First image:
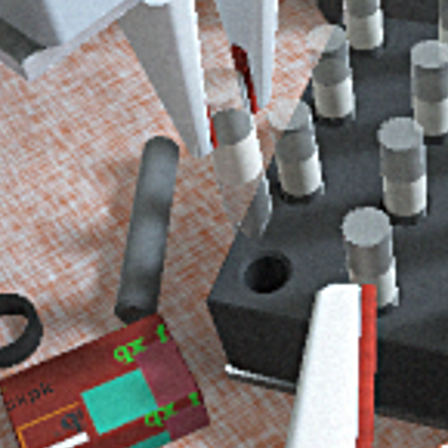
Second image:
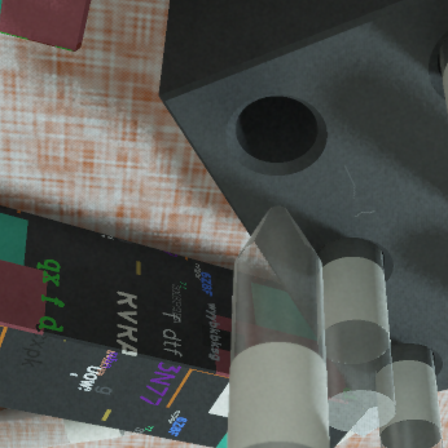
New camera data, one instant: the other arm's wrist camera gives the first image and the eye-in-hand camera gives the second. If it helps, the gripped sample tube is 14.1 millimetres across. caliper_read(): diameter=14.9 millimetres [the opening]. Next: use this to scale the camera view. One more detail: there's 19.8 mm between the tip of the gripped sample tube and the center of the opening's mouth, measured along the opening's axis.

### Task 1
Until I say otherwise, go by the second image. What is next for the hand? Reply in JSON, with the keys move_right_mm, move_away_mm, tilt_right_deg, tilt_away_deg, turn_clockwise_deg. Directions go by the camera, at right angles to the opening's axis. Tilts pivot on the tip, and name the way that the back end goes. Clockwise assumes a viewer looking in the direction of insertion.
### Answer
{"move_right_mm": -0.2, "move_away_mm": 0.1, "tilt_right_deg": 0, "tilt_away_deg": 0, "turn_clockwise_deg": 0}
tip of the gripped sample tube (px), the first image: [256, 235]
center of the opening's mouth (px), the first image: [265, 272]
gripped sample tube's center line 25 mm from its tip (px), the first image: [242, 184]
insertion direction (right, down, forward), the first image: [0.03, 0.63, 0.78]
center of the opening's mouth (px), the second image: [276, 136]
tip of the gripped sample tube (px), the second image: [277, 213]
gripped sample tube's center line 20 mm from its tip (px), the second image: [278, 304]
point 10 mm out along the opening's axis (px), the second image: [276, 174]
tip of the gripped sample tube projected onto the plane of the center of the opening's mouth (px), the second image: [277, 136]
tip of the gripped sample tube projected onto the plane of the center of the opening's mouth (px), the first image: [265, 271]

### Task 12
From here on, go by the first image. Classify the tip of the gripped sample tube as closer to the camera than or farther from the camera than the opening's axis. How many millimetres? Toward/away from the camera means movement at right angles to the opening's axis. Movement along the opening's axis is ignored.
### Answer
0.2 mm farther

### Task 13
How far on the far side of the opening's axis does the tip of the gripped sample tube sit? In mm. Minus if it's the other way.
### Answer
+0.2
